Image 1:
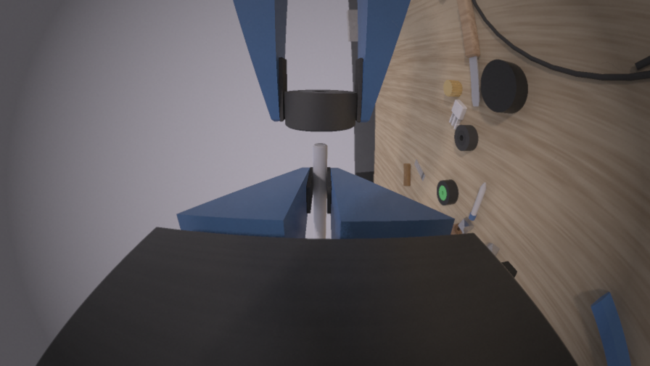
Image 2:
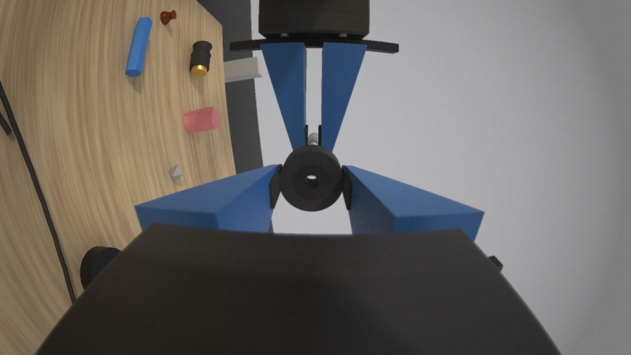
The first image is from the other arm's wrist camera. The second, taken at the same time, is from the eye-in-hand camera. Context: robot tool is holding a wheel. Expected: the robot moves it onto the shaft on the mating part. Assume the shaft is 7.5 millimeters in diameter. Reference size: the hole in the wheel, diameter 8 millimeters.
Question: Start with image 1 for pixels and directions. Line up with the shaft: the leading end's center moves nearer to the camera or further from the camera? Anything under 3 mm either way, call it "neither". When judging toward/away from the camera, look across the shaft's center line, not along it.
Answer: neither
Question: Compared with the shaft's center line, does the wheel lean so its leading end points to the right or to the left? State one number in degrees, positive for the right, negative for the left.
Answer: 0
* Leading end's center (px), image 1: (320,124)
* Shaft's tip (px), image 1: (320,144)
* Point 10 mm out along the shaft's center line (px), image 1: (320,125)
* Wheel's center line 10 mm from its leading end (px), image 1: (320,104)
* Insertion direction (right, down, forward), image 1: [-0.01, 0.90, 0.43]
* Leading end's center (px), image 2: (311,172)
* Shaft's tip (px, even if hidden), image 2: (312,167)
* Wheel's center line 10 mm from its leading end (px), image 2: (311,178)
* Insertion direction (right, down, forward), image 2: [0.01, -0.34, 0.94]
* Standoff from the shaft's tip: 10.4 mm
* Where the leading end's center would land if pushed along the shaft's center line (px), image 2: (312,167)
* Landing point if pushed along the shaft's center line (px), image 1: (320,144)
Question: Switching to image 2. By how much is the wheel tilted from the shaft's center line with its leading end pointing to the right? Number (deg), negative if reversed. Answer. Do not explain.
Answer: 0
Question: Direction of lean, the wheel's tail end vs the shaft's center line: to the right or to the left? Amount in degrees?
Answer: 0°
